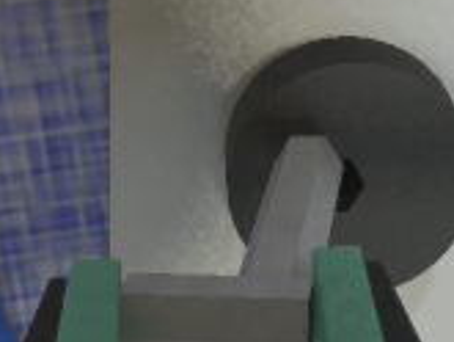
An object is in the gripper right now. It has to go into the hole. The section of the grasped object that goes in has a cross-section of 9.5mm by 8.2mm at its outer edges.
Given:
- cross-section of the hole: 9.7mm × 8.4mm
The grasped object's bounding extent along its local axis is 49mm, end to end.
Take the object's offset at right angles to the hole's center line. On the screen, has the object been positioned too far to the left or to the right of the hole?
It has been positioned too far to the left.
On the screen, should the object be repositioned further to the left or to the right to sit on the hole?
It should be repositioned further to the right.
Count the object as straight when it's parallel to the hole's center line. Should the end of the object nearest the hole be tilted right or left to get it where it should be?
left
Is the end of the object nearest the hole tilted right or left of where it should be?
right
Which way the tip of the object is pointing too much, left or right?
It points too much to the right.
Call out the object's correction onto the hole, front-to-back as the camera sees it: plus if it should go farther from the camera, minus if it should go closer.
+7.2 mm
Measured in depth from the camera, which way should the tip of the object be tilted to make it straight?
Toward the camera
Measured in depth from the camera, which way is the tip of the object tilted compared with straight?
Away from the camera
